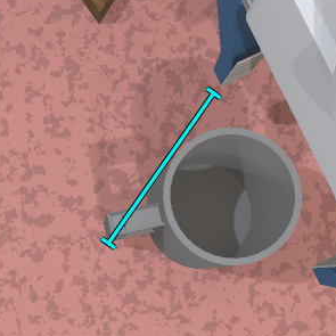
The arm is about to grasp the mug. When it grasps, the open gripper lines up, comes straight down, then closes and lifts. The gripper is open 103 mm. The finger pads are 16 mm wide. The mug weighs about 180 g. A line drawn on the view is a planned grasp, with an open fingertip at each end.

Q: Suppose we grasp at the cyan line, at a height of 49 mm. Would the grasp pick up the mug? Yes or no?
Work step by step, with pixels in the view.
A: Open fingertips: (108, 243) and (213, 93)
Way in: clear.
The fingers overlap it by 34 mm from their tips.
Width at the pads: 47 mm
Once gripped, the pads press on it head-on.
Weight: about 180 g
Center of mass: (201, 209), 32 mm horizontally from the middle of where it's gripped
The pads can hold that.
Answer: Yes
